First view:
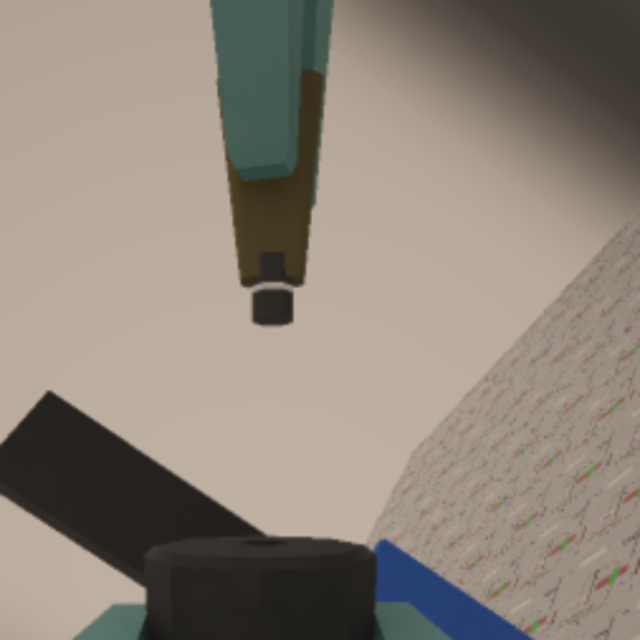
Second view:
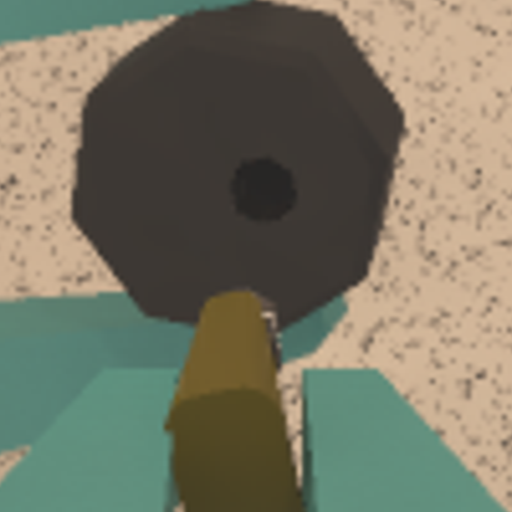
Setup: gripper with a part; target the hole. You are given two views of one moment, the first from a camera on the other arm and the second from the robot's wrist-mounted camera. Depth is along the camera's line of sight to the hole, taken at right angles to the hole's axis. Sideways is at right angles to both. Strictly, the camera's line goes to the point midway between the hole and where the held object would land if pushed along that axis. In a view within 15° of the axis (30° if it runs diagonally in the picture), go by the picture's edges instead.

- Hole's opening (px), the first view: (263, 542)
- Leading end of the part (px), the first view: (272, 320)
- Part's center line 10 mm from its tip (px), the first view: (272, 247)
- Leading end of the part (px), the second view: (240, 323)
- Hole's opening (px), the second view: (263, 191)
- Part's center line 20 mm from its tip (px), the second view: (240, 422)
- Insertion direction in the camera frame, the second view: [0.16, -0.42, 0.89]
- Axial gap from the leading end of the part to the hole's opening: 29.9 mm
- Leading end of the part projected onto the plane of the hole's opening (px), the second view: (297, 200)
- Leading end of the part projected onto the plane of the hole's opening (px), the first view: (273, 540)
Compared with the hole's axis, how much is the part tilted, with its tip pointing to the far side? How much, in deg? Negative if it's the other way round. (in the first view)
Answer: -10
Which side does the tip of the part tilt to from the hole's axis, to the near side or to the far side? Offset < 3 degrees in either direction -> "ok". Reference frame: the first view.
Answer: Near side
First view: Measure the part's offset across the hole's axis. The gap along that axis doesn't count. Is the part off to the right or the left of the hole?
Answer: It's off to the right.
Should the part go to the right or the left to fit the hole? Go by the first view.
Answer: It should go to the left.
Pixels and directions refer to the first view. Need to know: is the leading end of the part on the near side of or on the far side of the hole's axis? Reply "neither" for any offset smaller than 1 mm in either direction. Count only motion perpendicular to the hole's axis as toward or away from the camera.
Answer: Far side
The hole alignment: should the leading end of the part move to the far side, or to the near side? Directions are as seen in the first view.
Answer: Near side
